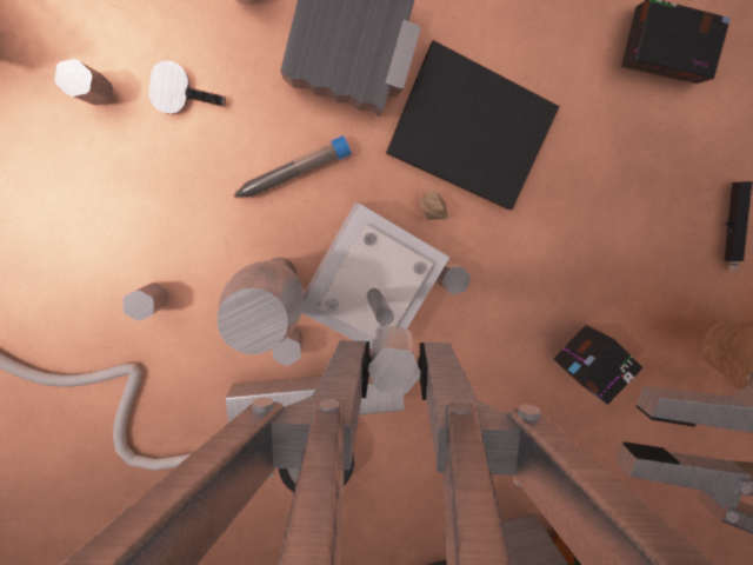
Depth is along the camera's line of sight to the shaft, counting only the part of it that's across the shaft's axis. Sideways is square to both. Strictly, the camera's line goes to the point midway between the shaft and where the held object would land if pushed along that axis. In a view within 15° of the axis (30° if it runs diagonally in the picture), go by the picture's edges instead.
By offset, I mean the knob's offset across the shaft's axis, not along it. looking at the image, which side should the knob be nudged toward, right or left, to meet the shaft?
right
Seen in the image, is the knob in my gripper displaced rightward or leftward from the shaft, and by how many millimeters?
Leftward, 1.9 mm
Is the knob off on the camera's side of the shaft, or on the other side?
the other side
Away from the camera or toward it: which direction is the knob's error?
Away from the camera.
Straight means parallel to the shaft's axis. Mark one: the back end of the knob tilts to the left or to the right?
left
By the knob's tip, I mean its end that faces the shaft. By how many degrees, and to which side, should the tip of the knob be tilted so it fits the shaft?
9° to the left
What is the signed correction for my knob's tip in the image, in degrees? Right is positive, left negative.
-9°
